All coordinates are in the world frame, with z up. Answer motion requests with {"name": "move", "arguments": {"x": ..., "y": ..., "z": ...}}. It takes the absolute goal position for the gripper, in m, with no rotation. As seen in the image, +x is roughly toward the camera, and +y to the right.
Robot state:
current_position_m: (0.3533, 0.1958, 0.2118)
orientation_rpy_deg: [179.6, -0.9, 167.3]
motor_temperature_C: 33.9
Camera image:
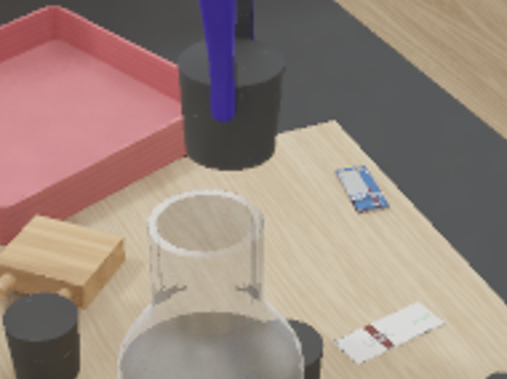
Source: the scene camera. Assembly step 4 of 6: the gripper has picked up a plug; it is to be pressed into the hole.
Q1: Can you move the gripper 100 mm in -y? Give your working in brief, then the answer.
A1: Now at (0.3533, 0.1958, 0.2118)
Move by (0.0000, -0.1000, 0.0000)
x: 0.3533 + 0.0000 = 0.3533
y: 0.1958 - 0.1000 = 0.0958
z: 0.2118 + 0.0000 = 0.2118
Final answer: {"name": "move", "arguments": {"x": 0.3533, "y": 0.0958, "z": 0.2118}}
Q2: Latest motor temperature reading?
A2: 33.9 C
